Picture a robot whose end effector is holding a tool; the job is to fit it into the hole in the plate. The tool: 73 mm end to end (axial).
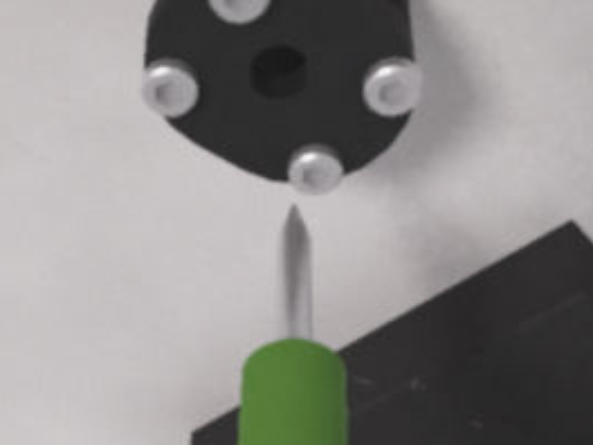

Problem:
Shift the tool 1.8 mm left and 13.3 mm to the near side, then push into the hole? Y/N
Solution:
No. Swing the tool's back end 2.1° to the far side, pivoting on its tip. Then make that move, and push it straight in.

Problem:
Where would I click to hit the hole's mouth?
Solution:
(279, 73)

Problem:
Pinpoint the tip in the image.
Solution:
(294, 205)

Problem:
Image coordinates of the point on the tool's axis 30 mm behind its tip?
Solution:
(293, 403)

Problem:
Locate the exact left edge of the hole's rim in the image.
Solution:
(248, 73)

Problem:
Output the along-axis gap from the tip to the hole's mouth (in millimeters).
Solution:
6.2 mm

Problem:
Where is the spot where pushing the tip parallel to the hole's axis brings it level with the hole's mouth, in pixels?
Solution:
(294, 169)
